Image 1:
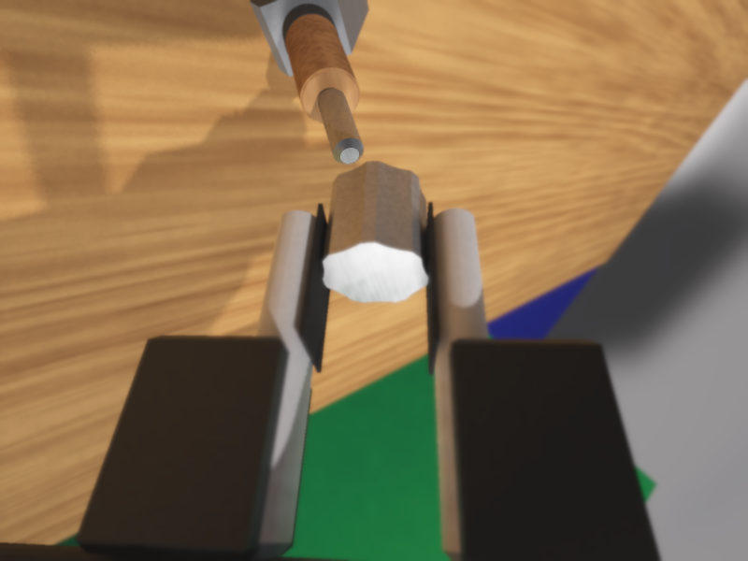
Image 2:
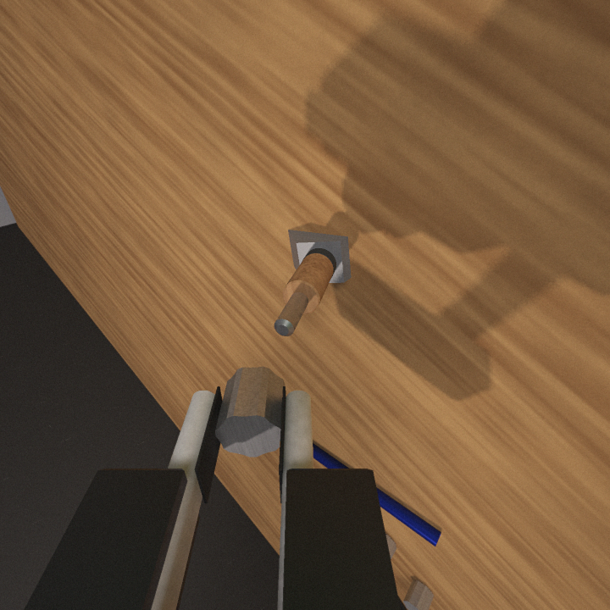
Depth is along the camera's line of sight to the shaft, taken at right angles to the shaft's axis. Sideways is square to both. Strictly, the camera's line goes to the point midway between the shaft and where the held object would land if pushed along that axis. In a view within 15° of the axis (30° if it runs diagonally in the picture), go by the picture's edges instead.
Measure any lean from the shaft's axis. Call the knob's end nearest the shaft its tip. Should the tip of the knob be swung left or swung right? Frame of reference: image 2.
It should be swung right.
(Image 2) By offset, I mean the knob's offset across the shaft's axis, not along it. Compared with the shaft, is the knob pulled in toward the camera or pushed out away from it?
Pushed out
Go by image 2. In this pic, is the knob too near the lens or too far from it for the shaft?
Too far
